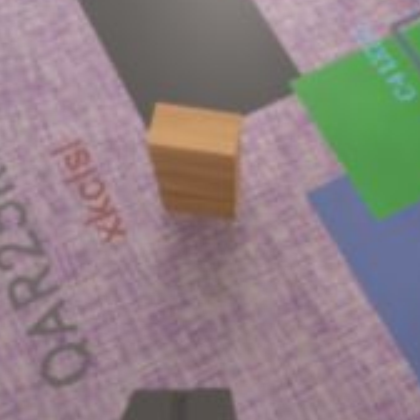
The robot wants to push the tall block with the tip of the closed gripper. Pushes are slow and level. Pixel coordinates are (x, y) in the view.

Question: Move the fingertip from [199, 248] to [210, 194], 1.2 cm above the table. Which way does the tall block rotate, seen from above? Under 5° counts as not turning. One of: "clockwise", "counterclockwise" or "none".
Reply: counterclockwise
